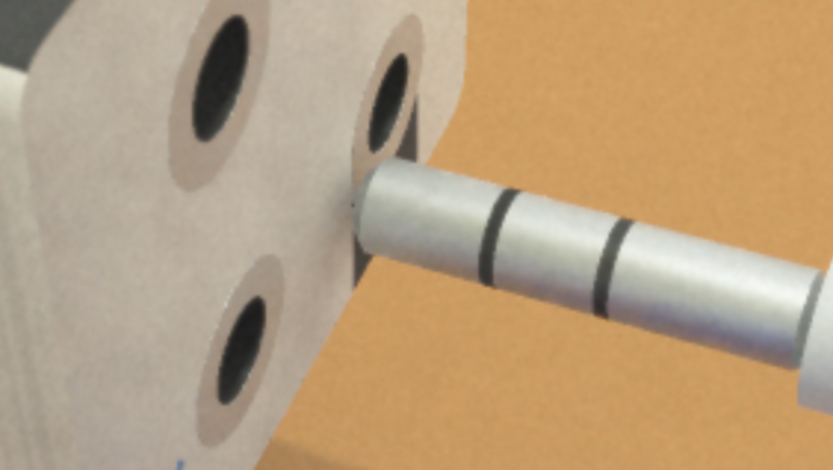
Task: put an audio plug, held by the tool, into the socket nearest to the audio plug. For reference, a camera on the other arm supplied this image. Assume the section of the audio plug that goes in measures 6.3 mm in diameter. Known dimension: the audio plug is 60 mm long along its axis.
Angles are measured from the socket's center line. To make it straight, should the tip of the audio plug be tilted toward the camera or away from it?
The tip should be tilted 4° toward the camera.
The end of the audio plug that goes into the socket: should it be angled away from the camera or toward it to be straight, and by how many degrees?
Toward the camera, 4°
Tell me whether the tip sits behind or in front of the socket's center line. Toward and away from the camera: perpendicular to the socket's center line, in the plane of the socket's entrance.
in front
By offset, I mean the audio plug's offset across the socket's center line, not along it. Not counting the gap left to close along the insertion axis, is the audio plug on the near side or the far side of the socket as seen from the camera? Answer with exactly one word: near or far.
near
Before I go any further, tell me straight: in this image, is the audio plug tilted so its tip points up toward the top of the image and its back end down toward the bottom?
No
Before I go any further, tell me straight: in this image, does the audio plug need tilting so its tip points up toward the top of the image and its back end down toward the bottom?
Yes
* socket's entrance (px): (387, 103)
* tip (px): (366, 201)
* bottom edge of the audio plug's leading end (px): (357, 234)
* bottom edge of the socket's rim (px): (372, 153)
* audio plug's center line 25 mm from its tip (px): (742, 303)
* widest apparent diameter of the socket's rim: 104 px
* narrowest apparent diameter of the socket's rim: 28 px
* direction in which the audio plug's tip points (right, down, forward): [-0.92, -0.26, 0.31]
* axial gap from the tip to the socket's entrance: 1.2 mm
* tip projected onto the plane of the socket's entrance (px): (350, 196)
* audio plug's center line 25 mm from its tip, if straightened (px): (741, 319)
